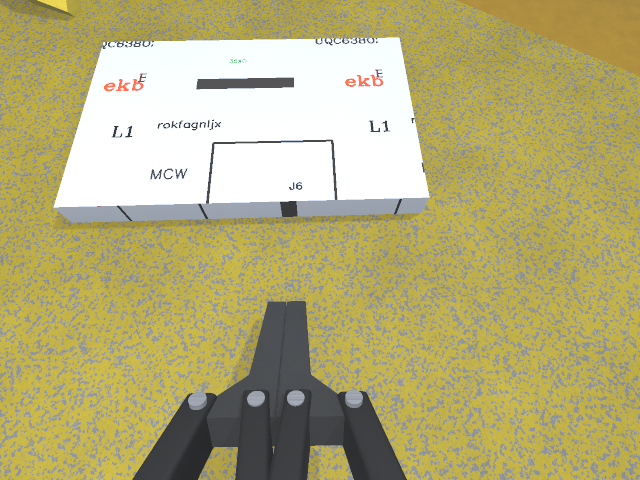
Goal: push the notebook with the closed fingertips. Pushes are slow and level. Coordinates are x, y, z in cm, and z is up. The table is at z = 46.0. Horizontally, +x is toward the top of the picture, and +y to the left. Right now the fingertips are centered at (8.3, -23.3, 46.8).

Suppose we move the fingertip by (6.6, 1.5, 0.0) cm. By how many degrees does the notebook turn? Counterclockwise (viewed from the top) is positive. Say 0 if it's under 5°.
0
